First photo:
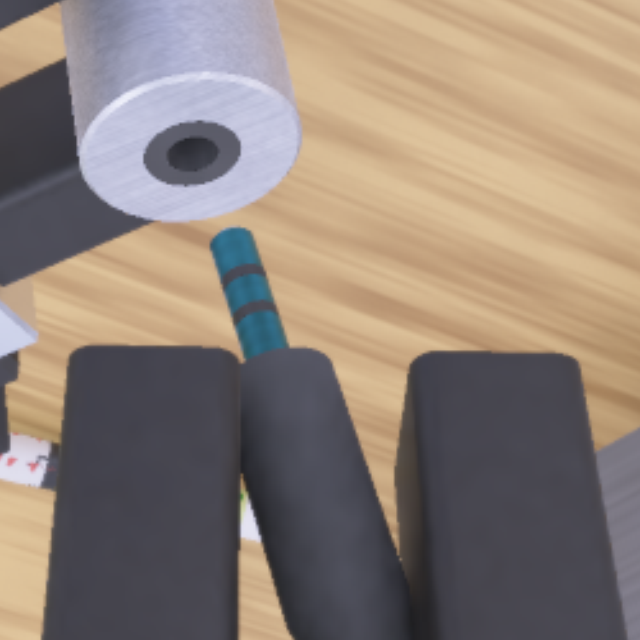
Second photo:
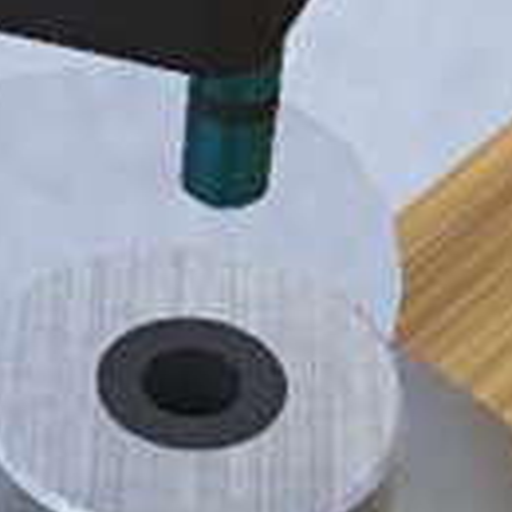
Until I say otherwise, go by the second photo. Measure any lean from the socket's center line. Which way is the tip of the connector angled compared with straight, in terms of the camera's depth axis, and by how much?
Toward the camera, 6°
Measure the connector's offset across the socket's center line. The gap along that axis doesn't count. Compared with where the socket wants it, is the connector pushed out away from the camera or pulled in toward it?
Pushed out
